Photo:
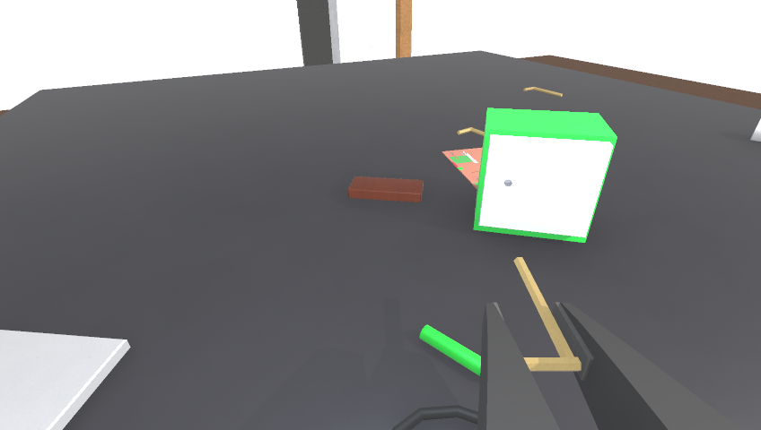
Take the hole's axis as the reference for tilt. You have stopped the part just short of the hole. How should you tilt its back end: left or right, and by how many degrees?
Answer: Left, 14°
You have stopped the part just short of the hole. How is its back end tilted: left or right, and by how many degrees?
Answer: Right, 14°
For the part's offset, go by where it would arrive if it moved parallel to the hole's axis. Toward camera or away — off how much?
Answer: 1 mm away from the camera.
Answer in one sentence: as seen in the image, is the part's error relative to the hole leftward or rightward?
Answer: Its error is rightward.
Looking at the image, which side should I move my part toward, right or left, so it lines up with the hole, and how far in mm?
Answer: Left, 2 mm
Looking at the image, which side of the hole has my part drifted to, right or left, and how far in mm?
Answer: Right, 2 mm
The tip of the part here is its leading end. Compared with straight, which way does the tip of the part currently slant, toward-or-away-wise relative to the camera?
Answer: Toward the camera
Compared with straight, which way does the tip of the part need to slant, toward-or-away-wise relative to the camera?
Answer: Away from the camera
